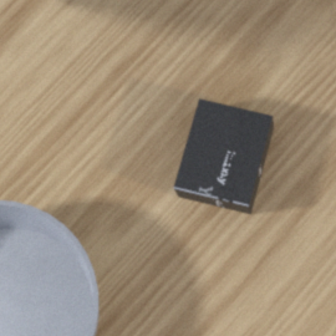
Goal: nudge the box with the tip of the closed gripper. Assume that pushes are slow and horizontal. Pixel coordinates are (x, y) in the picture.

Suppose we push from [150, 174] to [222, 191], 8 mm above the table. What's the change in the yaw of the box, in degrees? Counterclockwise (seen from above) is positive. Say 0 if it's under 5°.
39
